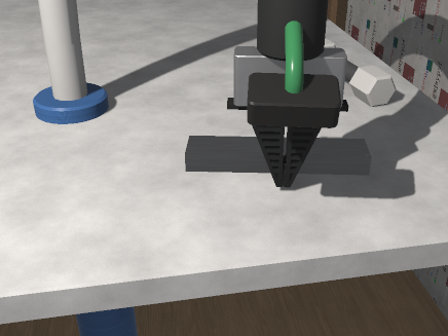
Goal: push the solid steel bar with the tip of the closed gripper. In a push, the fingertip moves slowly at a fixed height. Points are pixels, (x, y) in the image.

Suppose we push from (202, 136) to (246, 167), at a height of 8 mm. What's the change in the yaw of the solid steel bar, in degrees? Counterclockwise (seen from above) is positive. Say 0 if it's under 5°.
31
